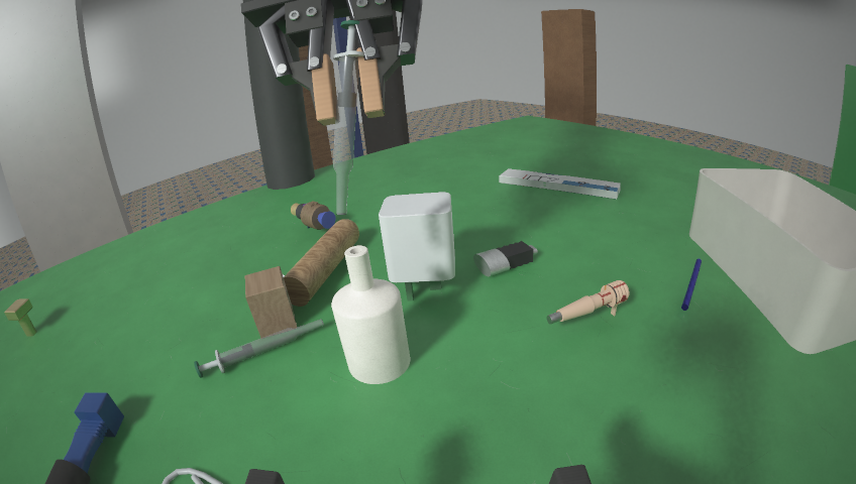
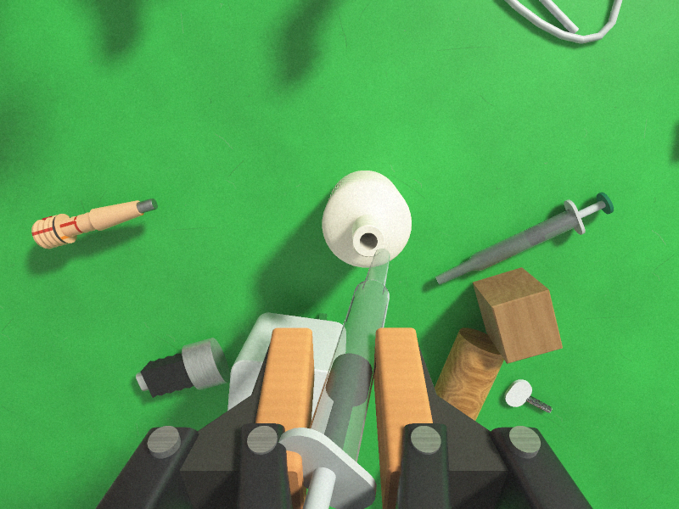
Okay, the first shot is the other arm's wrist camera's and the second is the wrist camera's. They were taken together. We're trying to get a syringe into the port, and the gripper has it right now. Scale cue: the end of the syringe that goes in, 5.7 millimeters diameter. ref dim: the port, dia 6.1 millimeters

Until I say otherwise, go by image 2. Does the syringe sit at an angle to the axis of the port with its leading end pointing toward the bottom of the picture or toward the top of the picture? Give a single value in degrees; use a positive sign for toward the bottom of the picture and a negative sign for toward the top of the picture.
-13

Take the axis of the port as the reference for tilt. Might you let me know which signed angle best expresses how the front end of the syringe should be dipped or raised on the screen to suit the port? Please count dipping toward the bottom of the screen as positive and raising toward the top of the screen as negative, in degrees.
+13°

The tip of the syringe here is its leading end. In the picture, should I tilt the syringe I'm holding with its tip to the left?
Yes

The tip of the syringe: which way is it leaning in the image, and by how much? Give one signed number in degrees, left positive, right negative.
-10°

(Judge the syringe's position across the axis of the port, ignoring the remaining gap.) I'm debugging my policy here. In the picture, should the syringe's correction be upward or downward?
Downward

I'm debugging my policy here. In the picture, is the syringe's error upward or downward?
Upward
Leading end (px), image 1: (341, 213)
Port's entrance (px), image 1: (356, 250)
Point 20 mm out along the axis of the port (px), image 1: (349, 212)
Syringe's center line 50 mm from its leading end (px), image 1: (346, 103)
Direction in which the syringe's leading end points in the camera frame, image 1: [-0.07, 0.97, 0.23]
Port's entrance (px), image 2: (368, 241)
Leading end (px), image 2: (382, 255)
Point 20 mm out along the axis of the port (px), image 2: (370, 257)
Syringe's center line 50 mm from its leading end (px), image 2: (351, 373)
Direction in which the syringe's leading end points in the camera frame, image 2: [0.20, -0.46, 0.87]
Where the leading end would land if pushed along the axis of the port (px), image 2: (378, 239)
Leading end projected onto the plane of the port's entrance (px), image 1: (348, 252)

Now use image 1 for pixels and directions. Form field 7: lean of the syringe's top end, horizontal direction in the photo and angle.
Right, 12°

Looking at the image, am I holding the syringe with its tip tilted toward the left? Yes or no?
Yes

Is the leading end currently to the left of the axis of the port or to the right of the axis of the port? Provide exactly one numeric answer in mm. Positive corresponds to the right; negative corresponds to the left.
-4
